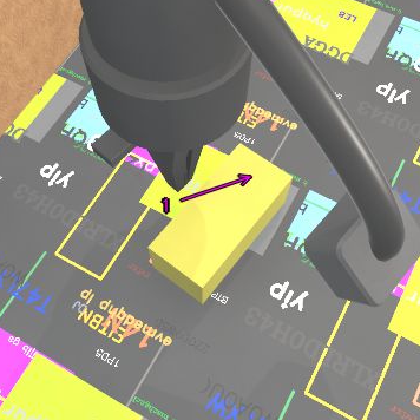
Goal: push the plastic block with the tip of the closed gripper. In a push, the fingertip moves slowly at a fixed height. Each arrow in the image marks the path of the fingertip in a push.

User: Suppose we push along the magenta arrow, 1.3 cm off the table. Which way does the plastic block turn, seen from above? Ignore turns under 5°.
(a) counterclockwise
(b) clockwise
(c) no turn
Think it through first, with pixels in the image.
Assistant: The push goes from [181, 200] to [249, 177].
In the image, it goes mostly right.
The center of mass is at [221, 223].
The push's line passes above the center of mass.
Pushing right, above the center of mass, turns it clockwise.
Answer: b
